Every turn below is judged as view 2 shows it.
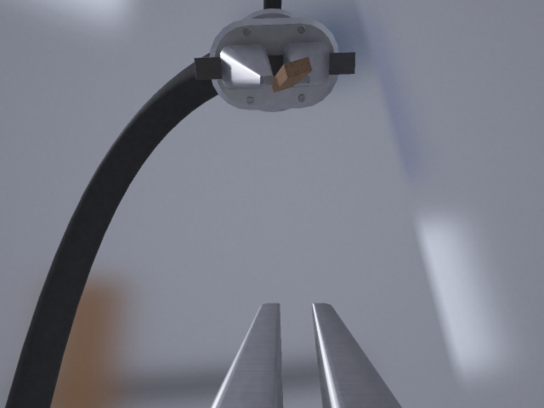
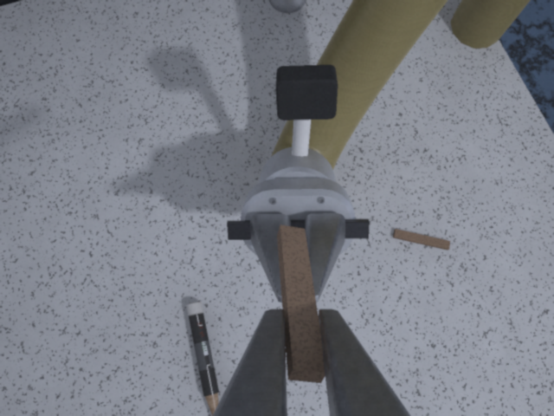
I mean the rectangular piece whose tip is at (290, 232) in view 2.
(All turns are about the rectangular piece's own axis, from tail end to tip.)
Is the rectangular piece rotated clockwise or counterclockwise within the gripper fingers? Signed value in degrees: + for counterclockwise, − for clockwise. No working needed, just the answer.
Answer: -14.0
